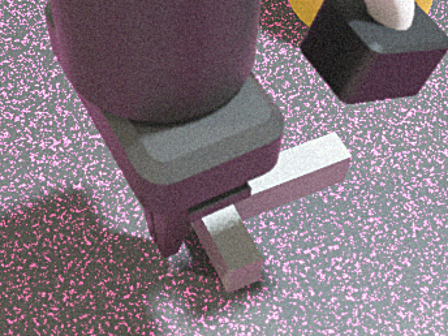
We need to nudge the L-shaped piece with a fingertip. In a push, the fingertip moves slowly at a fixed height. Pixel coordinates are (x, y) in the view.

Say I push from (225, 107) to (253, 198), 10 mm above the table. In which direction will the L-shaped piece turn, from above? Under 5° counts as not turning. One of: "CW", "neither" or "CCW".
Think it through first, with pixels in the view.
In the view, it goes mostly down.
The center of mass is at (257, 201).
The push's line passes through the center of mass.
Pushing down, through the center of mass, slides it with almost no turn.
Answer: neither
